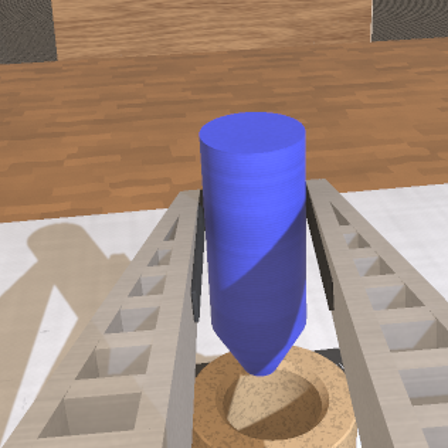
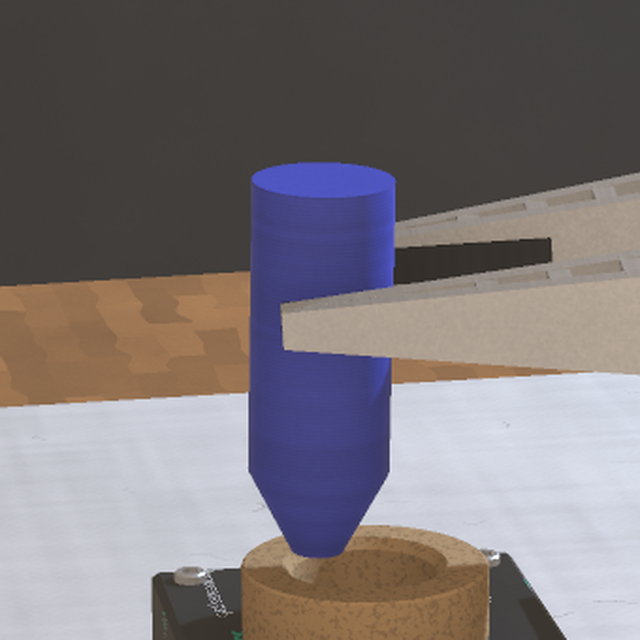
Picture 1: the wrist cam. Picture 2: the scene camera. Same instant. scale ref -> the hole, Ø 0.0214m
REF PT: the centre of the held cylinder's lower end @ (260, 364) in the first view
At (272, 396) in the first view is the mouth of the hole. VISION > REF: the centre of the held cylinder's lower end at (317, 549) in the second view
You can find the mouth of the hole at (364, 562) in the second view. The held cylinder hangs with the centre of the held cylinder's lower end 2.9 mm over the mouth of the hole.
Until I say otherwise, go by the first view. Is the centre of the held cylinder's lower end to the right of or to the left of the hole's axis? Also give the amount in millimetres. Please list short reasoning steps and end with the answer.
Tip at (260, 364), hole at (272, 396)
Gap along the axis ≈ 2.9 mm
Pushed straight in, it lands at (260, 374)
Its miss has a component of 11.3 px to the left
Scale that way ≈ 4.53 px/mm
Offset = 11.3 / 4.53 = 2.5 mm
Answer: 2.5 mm left
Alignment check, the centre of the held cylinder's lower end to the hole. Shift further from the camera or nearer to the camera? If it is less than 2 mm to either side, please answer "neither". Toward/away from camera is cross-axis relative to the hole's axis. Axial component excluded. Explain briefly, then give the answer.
The first view: tip at (260, 364), hole at (272, 396)
The second view: tip at (317, 549), hole at (364, 562)
Let g be the gap along the axis, d the offset away from the first view's camera, and s the offset to the right in the first view
s ≈ -2.5 mm
In the first view it looks 6.8 mm out along the axis: 0.75 g + 0.66 d + 0.01 s = 6.8
In the second view it looks -7.0 mm across the axis (right is positive): -1.0 d - 0.01 s = -7.0
Solving: g = 2.9 mm, d = 7.0 mm
Answer: Nearer
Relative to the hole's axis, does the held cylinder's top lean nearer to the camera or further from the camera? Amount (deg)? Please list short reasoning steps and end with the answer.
Tip at (260, 364)
50 mm back along its center line: (253, 162)
If it were straight, that would be at (257, 158)
The difference has a component of 3.1 px nearer to the camera
At about 2.0 px/mm, that's 3.1 / 2.0 = 1.6 mm
Its top leans asin(1.6 / 50) = 2° that way, so its tip points further from the camera
Answer: 2 deg nearer
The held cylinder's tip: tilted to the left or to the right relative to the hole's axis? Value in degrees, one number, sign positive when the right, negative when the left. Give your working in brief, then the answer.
Tip at (260, 364)
50 mm back along its center line: (253, 162)
If it were straight, that would be at (257, 158)
The difference has a component of 4.3 px to the left
At about 5.0 px/mm, that's 4.3 / 5.0 = 0.9 mm
Its top leans asin(0.9 / 50) = 1° that way, so its tip points to the right
Answer: 1
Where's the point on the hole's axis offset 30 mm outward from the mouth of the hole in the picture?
(271, 276)
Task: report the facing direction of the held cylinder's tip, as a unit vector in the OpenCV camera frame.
[0.04, 0.93, 0.36]
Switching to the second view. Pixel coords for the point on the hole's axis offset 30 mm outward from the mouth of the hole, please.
(362, 368)
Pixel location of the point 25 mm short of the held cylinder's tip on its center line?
(319, 388)
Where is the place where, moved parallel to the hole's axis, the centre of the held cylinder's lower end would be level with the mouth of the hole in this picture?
(317, 568)
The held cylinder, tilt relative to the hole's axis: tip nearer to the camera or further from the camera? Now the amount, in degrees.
1 deg further
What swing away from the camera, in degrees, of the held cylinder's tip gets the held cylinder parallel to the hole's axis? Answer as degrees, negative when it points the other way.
-1
